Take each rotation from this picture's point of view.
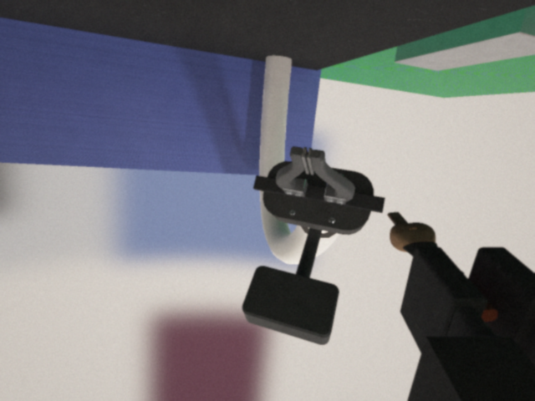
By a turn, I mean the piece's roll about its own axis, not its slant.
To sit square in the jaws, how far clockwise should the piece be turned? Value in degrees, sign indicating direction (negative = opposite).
8
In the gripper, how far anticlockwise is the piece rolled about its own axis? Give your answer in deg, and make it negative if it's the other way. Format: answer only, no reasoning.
8
